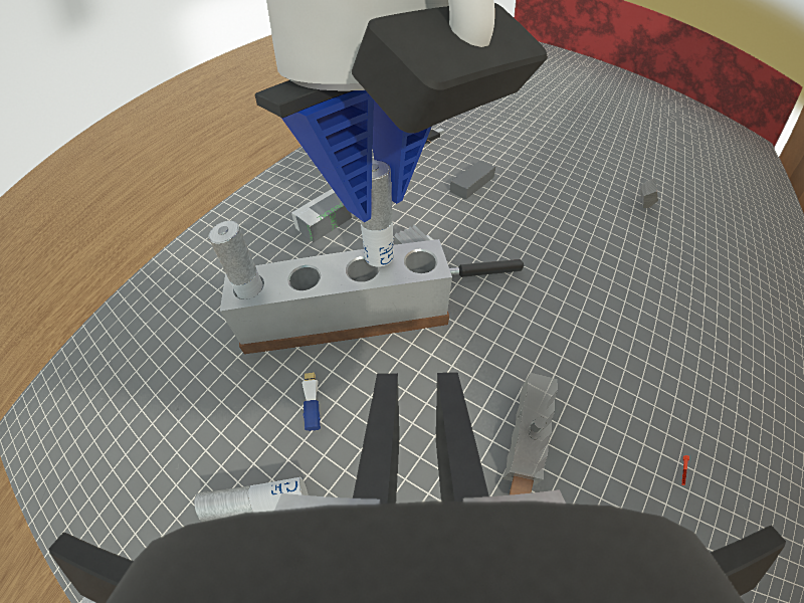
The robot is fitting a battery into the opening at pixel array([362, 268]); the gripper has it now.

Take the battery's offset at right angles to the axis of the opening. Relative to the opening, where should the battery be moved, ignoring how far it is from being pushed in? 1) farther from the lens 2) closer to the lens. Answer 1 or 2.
2

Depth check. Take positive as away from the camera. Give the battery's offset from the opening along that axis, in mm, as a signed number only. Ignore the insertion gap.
+7

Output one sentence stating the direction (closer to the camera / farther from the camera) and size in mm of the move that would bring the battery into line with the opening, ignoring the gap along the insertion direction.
Move it 7 mm closer to the camera.

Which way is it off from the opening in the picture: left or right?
Right

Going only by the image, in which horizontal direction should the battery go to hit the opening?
Leftward

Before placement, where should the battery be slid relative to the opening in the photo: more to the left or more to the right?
It should be slid more to the left.
